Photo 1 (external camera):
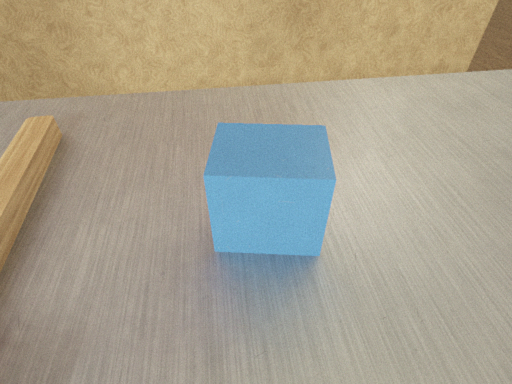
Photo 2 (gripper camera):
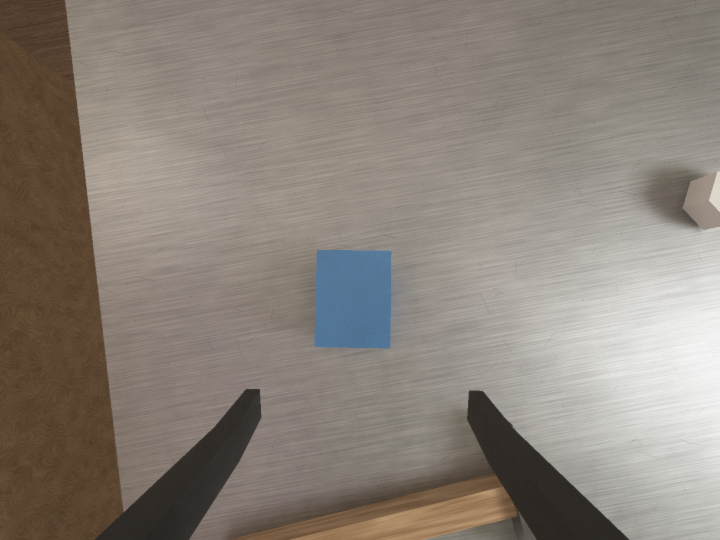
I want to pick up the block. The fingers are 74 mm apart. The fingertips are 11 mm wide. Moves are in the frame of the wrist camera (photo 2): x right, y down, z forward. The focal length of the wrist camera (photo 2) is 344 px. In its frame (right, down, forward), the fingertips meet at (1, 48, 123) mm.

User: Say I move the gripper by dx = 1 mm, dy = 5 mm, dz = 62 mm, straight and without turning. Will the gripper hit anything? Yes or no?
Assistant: No

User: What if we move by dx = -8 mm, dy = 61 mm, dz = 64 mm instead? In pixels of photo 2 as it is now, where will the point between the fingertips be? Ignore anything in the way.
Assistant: (348, 470)

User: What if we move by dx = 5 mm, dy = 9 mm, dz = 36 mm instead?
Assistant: (373, 393)

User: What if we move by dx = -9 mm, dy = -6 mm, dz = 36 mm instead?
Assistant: (344, 361)

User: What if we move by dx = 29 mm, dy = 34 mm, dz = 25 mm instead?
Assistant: (430, 459)

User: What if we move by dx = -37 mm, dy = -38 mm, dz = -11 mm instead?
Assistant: (250, 300)

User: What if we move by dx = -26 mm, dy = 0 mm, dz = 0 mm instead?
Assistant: (291, 404)

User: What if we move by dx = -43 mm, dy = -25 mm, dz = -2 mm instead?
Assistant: (240, 336)

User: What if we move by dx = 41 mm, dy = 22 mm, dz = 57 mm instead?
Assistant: (440, 402)
